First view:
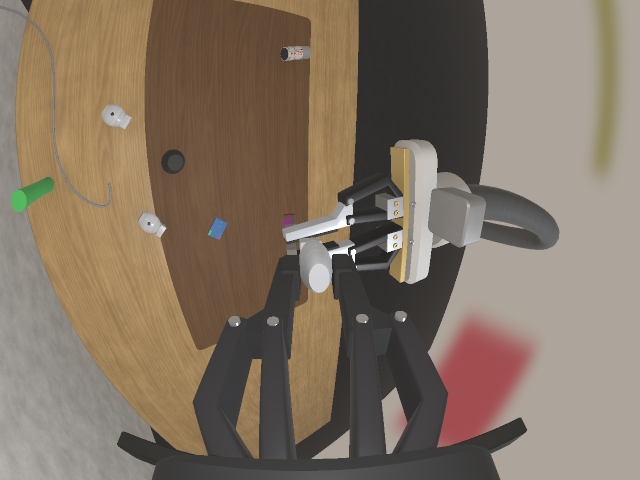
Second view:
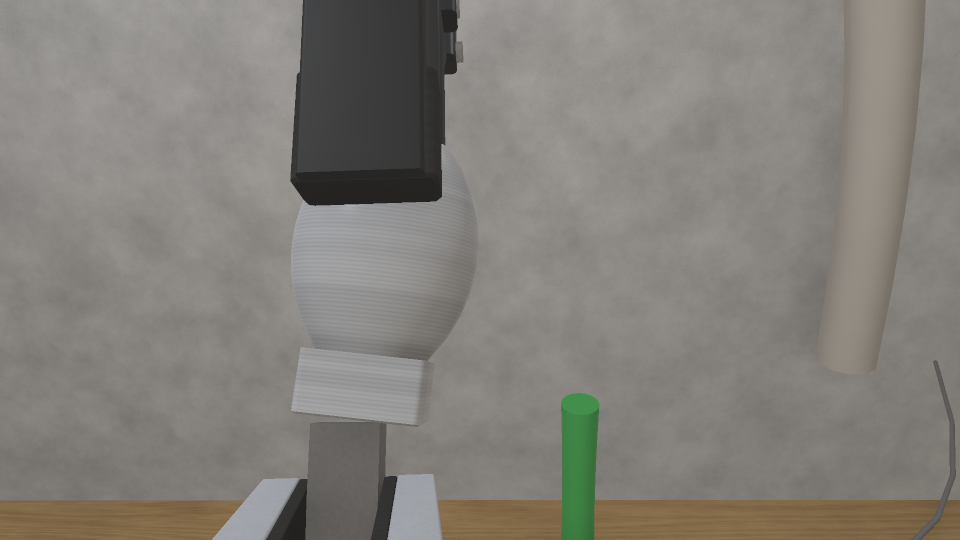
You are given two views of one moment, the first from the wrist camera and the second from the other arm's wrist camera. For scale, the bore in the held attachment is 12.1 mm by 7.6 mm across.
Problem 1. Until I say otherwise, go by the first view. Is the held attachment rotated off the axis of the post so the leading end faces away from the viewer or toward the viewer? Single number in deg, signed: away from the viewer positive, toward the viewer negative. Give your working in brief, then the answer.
Leading end at [309, 250]
30 mm back along its center line: [316, 268]
If it were straight, that would be at [315, 274]
The difference has a component of 4.8 px toward the viewer
At about 1.51 px/mm, that's 4.8 / 1.51 = 3.2 mm
Its back end leans asin(3.2 / 30) = 6° that way, so its leading end points away from the viewer
Answer: 6
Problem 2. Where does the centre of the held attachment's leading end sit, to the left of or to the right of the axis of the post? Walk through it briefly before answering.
Leading end at [309, 250], post at [292, 257]
Gap along the axis ≈ 1.2 mm
Pushed straight on, it lands at [309, 249]
Its miss has a component of 18.5 px to the right
Scale that way ≈ 1.48 px/mm
Offset = 18.5 / 1.48 = 12.5 mm
Answer: Right
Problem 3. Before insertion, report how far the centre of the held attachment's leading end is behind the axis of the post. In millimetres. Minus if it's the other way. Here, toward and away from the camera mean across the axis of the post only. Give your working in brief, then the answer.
The first view: leading end at [309, 250], post at [292, 257]
The second view: leading end at [363, 417], post at [349, 422]
Let g be the gap along the axis, d the offset away from the first view's camera, and s the offset to the right in the first view
s ≈ 12.5 mm
In the first view it looks -3.6 mm out along the axis: 0.47 g + 0.88 d - 0.07 s = -3.6
In the second view it looks 0.7 mm out along the axis: 1.0 g + 0.01 d - 0.04 s = 0.7
Solving: g = 1.2 mm, d = -3.8 mm
Answer: -3.8
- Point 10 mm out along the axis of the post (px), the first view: [292, 264]
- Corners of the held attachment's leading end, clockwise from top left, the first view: [299, 238], [319, 236], [320, 262], [300, 263]
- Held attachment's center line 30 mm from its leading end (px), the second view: [389, 220]
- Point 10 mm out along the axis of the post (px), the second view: [351, 361]
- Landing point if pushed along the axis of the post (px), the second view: [363, 425]
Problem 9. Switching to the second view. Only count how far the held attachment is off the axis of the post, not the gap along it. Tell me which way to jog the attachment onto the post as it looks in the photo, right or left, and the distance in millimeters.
Left, 2.1 millimeters
